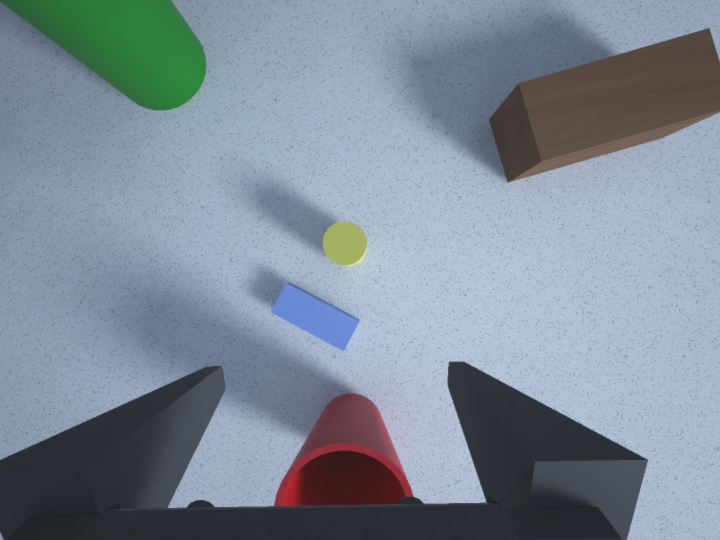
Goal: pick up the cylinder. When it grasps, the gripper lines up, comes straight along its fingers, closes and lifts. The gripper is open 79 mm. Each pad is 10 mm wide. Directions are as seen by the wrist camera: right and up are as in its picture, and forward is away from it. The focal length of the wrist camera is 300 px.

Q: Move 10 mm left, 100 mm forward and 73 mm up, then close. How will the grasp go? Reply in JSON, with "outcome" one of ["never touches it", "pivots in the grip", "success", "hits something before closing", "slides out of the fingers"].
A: {"outcome": "slides out of the fingers"}

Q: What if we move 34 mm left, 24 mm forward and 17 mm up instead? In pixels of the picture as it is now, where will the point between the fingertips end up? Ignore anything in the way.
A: (261, 316)

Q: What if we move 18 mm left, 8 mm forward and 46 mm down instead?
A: (289, 487)

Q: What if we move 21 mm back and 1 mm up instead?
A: (329, 396)

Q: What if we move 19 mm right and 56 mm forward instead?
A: (378, 338)

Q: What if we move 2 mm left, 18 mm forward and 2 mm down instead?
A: (334, 365)

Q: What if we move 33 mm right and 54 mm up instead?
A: (428, 222)

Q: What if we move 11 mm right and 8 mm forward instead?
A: (366, 367)
